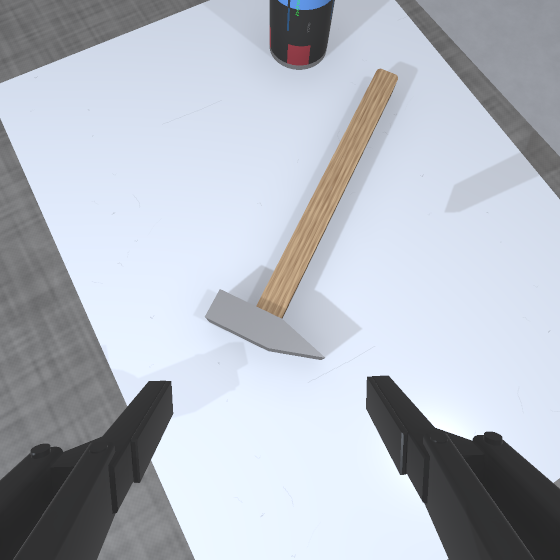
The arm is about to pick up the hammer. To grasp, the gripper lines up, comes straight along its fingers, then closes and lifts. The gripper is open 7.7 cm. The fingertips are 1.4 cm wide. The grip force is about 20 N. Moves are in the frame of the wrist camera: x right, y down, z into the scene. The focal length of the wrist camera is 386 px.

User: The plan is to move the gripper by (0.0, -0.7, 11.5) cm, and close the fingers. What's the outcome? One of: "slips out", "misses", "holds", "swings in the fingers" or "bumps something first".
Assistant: holds

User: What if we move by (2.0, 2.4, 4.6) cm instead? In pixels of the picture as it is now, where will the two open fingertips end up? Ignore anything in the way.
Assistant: (235, 417) and (384, 413)

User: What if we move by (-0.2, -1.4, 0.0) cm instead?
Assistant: (167, 361) and (360, 356)

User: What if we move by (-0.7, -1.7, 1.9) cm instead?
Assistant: (168, 345) and (340, 341)
